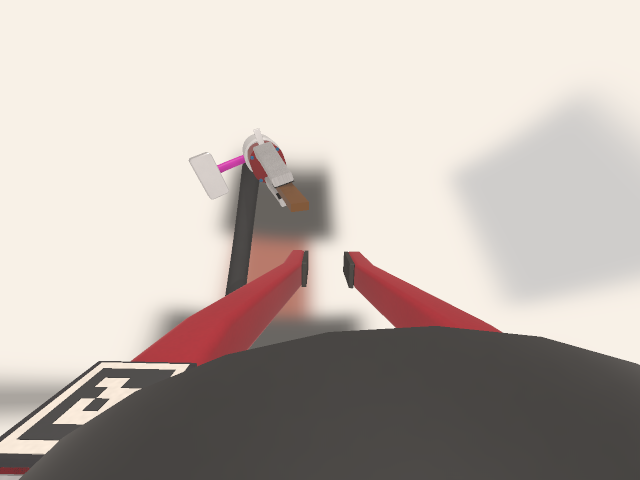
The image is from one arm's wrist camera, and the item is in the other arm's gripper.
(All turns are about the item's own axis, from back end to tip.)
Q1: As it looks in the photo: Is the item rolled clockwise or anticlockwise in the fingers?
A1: Clockwise

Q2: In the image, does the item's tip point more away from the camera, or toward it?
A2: Toward

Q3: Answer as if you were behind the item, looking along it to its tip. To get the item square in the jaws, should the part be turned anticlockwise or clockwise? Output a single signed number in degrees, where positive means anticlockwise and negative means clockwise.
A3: -15
